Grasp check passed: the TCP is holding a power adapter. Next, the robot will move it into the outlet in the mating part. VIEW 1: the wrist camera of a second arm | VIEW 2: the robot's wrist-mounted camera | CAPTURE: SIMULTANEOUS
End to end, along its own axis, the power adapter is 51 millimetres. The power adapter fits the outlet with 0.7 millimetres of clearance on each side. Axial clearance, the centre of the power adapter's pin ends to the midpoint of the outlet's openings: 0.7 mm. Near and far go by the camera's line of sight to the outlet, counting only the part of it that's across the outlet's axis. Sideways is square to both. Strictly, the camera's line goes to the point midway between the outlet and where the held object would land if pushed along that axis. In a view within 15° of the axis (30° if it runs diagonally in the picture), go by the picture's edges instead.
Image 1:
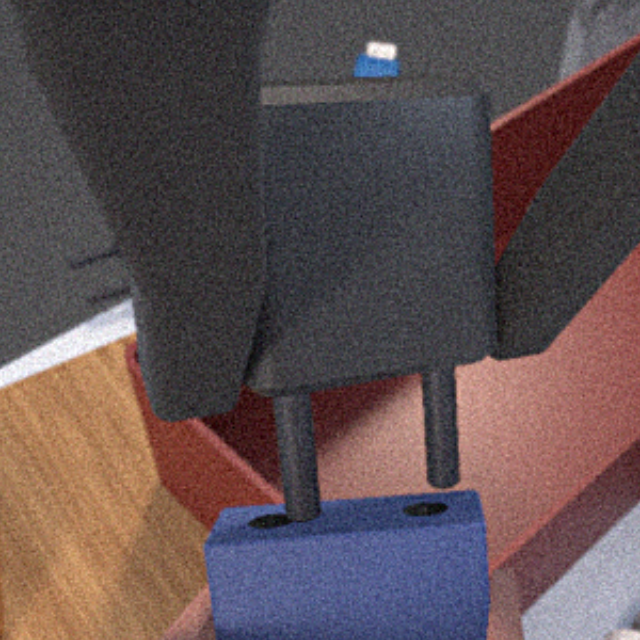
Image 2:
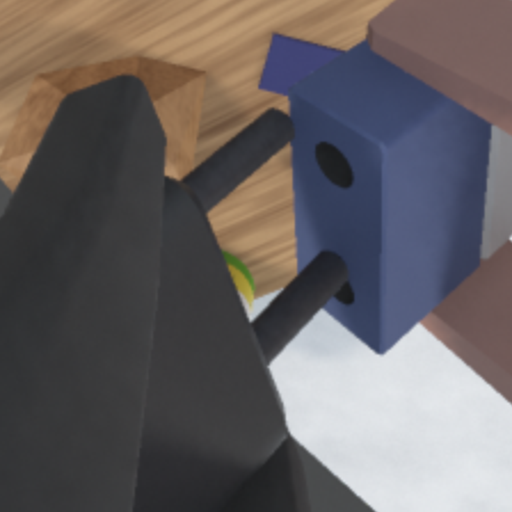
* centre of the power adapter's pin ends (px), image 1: (376, 499)
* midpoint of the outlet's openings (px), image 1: (349, 514)
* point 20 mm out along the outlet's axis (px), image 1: (334, 357)
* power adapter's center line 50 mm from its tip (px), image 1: (344, 90)
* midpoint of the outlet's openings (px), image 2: (335, 226)
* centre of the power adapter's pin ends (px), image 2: (309, 194)
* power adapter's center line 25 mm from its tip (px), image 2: (157, 337)
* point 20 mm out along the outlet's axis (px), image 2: (203, 329)
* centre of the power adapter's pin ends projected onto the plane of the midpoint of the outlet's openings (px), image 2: (313, 191)
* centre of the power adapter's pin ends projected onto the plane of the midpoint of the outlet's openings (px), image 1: (376, 504)
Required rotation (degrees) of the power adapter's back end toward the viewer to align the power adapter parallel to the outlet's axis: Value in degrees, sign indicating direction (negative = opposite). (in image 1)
-7.2
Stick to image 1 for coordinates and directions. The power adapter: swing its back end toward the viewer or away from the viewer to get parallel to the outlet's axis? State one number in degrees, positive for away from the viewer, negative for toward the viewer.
7.2
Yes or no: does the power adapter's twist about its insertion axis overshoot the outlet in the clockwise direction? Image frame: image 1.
No
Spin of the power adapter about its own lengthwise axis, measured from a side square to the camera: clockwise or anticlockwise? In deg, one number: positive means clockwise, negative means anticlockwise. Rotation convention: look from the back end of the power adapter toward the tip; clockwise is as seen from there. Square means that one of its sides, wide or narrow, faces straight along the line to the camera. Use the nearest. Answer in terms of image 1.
-19.6
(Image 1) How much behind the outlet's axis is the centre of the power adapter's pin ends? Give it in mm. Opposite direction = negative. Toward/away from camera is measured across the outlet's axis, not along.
3.0
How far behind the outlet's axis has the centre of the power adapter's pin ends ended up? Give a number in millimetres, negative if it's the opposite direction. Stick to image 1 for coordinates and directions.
3.0
